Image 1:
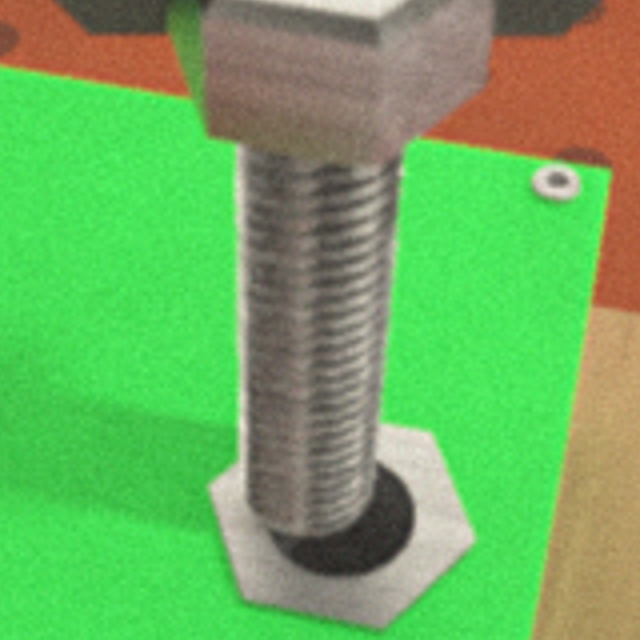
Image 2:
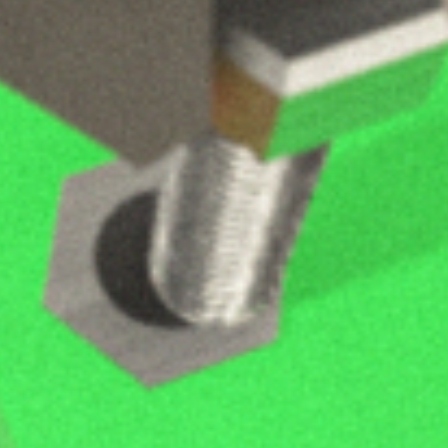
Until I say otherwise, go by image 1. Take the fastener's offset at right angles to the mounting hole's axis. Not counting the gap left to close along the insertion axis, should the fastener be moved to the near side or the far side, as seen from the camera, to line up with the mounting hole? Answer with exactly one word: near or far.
near
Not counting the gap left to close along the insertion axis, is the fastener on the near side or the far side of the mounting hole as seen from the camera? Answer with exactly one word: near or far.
far
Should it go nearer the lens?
Yes
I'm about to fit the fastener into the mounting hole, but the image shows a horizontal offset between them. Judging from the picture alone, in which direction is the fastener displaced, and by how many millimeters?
Left, 3.1 mm.
